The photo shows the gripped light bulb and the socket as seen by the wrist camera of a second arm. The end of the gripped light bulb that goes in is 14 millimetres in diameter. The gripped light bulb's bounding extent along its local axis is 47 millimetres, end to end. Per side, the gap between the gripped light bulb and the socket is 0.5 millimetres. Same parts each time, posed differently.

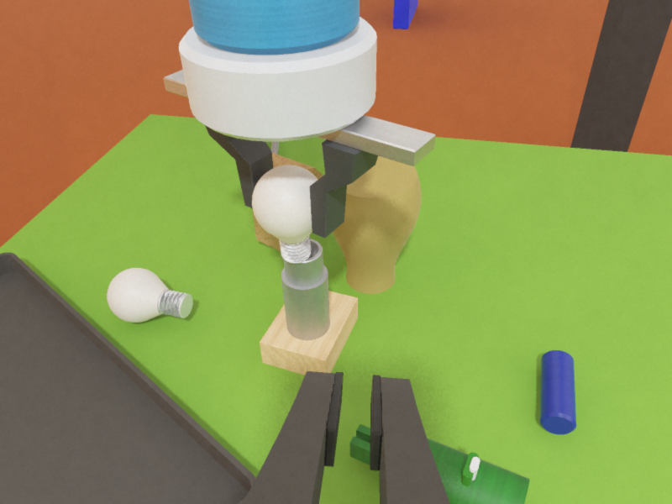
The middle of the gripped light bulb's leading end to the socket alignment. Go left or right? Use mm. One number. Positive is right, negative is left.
+3.0
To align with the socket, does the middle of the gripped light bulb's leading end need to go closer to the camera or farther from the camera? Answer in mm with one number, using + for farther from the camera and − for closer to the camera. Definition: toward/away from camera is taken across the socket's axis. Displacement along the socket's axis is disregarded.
+3.7
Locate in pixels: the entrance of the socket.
(302, 249)
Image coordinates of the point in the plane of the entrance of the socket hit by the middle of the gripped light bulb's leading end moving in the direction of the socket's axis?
(296, 255)

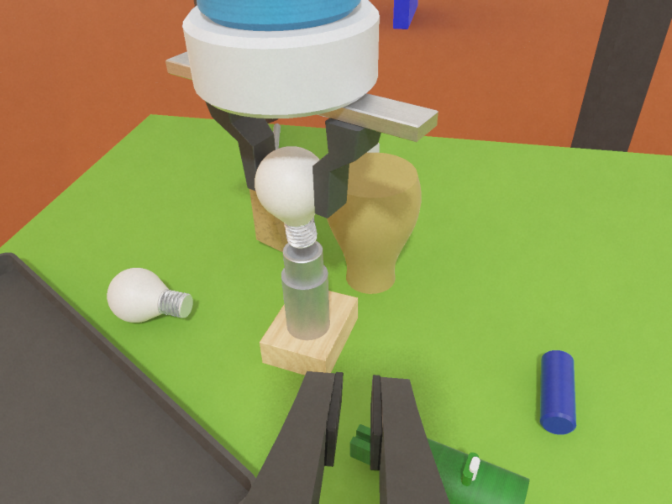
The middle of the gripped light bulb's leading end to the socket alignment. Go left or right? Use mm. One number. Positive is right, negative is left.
-0.3
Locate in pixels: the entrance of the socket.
(302, 249)
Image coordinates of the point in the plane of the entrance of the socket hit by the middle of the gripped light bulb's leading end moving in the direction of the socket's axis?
(303, 249)

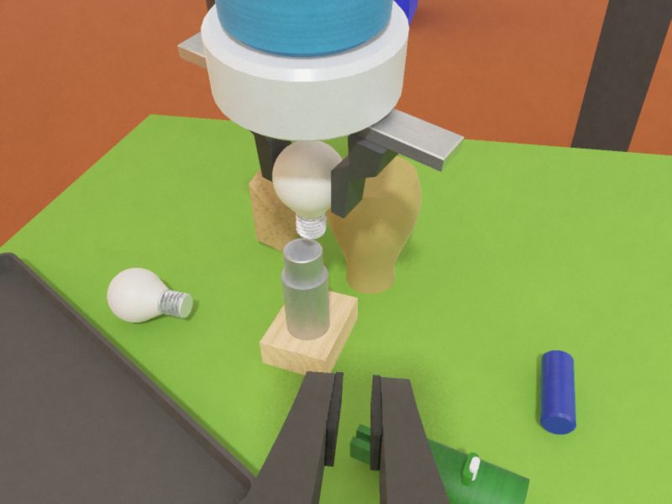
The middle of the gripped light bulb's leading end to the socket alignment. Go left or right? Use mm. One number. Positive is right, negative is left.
-4.7
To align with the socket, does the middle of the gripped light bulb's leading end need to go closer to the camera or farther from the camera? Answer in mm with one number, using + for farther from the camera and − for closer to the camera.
-3.1
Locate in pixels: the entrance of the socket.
(302, 249)
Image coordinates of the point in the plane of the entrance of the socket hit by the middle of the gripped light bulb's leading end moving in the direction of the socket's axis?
(312, 244)

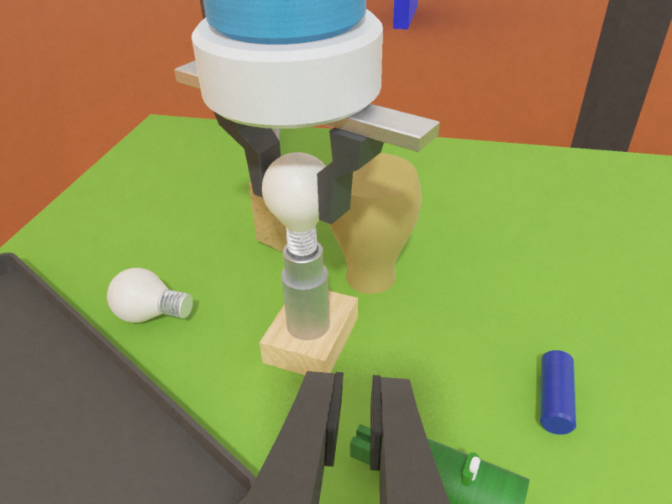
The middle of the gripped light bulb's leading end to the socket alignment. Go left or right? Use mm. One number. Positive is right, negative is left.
0.0
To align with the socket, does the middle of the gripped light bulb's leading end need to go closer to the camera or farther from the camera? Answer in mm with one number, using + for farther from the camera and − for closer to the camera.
0.0
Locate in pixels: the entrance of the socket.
(302, 249)
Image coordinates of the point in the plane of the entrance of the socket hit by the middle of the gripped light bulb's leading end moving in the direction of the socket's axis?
(302, 249)

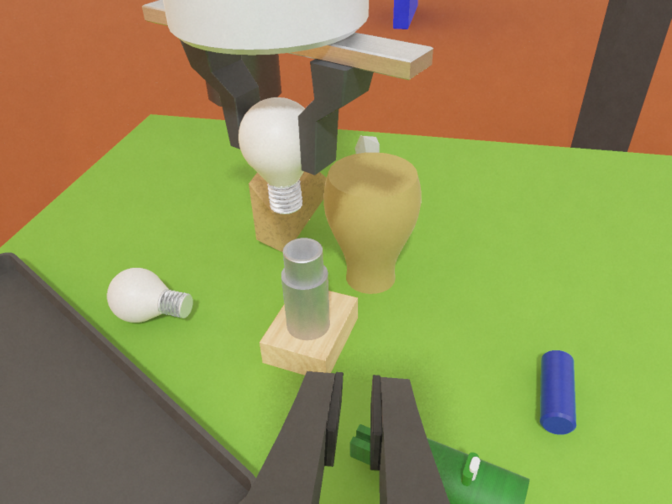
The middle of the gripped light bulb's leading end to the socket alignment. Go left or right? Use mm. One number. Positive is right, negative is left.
+5.5
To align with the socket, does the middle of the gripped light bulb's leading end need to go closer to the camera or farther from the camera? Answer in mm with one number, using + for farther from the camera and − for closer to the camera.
+5.3
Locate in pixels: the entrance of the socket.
(302, 249)
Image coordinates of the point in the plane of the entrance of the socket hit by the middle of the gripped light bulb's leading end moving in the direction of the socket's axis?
(291, 257)

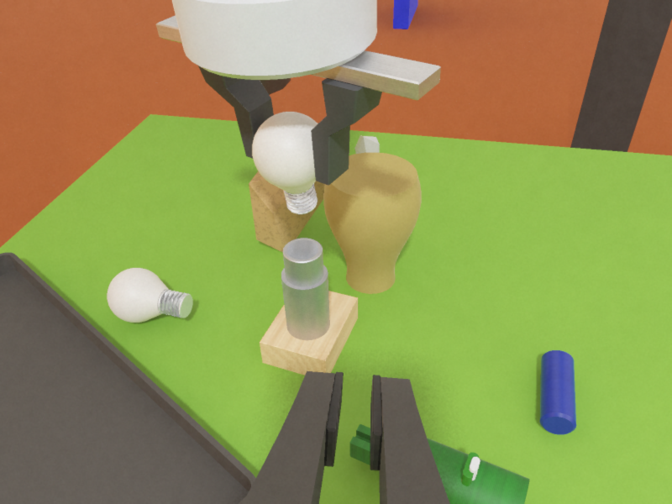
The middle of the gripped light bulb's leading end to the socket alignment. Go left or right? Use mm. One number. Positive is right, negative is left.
-1.4
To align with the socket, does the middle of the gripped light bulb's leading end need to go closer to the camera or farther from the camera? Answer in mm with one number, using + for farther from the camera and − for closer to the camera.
-4.9
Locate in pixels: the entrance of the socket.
(302, 249)
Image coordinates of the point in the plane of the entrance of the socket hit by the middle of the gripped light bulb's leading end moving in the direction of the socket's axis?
(305, 243)

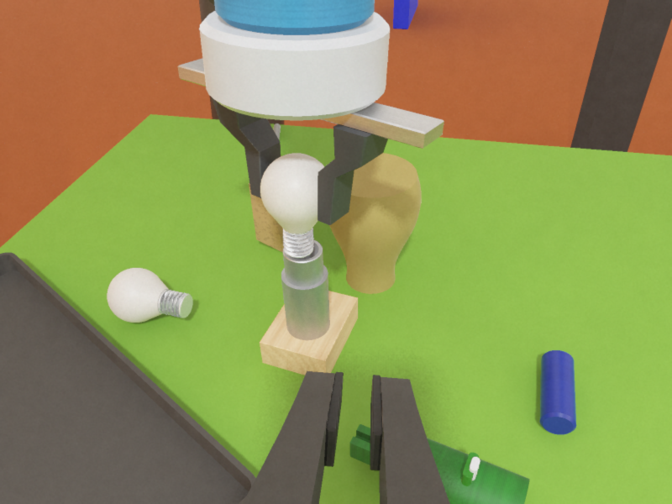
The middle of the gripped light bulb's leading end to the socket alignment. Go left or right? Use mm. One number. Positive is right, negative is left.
+1.8
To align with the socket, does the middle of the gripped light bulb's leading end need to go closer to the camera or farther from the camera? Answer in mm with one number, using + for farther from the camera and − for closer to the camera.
+2.4
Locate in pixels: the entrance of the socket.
(302, 249)
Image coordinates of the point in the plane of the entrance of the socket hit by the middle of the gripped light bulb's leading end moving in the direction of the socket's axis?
(299, 252)

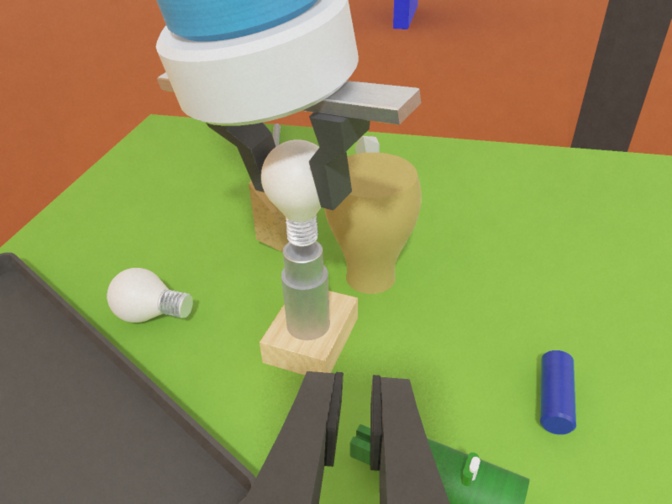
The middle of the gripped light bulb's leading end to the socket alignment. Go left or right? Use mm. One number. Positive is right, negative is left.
-0.4
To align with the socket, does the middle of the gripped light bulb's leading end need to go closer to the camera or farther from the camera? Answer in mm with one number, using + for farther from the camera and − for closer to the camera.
+1.6
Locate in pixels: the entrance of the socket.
(302, 249)
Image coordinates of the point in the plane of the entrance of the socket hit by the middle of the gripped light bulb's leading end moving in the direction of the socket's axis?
(303, 251)
